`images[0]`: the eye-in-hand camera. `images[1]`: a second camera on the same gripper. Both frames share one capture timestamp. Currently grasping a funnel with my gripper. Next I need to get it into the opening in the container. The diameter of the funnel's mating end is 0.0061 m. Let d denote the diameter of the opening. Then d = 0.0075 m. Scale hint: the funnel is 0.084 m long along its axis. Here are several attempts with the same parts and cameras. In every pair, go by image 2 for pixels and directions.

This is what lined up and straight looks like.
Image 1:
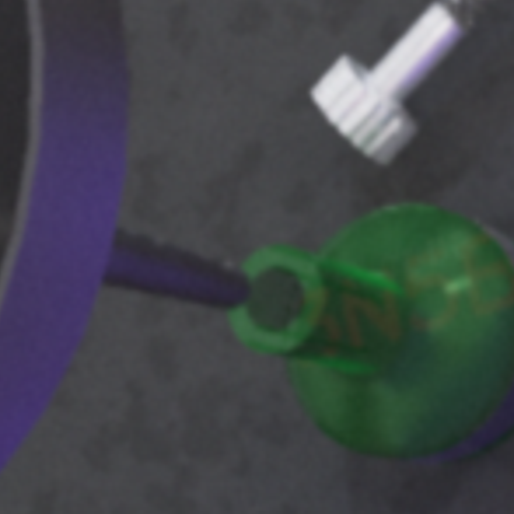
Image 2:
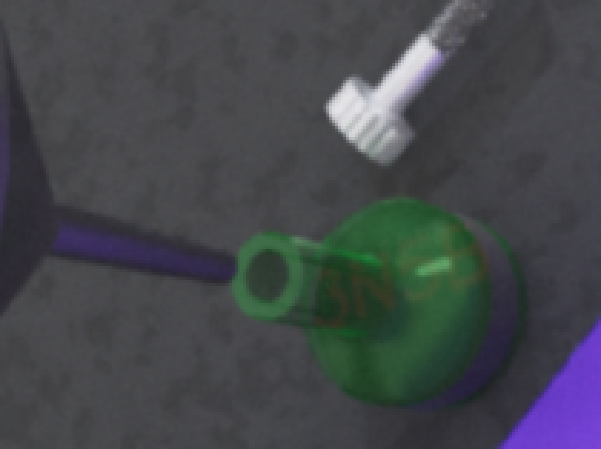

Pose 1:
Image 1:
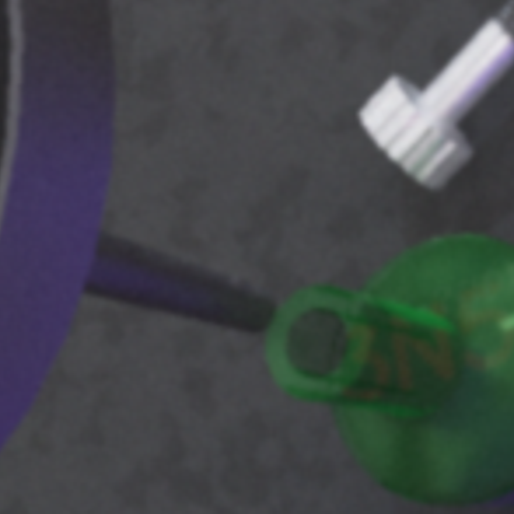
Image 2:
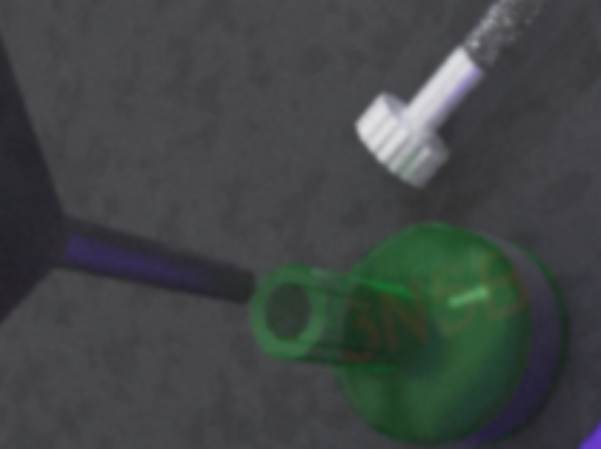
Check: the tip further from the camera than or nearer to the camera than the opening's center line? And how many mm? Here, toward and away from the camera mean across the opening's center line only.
Further, 7.9 mm
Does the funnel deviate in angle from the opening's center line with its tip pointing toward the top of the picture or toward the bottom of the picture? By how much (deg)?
Down, 2°
